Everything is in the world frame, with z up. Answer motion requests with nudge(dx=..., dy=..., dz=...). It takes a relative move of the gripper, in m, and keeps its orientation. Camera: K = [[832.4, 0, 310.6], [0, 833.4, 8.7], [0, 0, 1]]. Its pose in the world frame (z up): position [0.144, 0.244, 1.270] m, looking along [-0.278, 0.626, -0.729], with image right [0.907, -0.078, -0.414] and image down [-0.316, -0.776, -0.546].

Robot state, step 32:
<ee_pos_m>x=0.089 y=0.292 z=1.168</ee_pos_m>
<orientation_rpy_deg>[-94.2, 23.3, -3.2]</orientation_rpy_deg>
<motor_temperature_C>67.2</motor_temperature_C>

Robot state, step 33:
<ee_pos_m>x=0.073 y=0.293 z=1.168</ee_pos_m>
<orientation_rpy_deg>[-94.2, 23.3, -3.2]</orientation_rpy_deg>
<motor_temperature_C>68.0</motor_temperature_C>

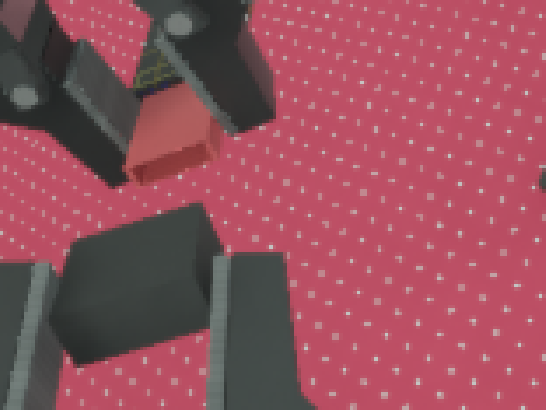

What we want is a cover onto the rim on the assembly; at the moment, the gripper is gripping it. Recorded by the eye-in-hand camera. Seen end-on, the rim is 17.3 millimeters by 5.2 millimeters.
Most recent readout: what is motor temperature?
68.0 C
